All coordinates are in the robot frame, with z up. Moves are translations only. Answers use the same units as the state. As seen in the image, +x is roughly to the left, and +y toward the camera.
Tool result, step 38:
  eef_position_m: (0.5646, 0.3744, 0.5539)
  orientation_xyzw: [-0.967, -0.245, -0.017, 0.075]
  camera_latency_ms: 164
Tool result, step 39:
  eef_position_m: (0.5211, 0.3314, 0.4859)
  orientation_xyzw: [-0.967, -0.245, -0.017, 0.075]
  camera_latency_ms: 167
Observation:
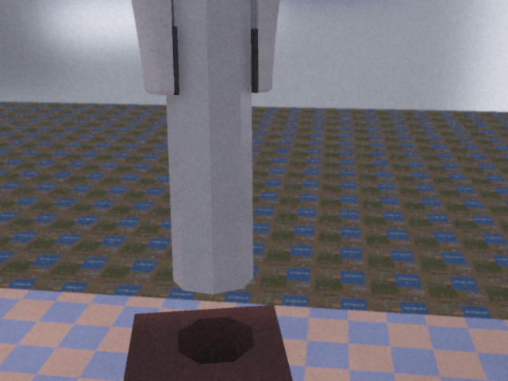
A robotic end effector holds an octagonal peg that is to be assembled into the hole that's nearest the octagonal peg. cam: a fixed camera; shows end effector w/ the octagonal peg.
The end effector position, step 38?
(0.5646, 0.3744, 0.5539)

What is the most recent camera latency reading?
167 ms
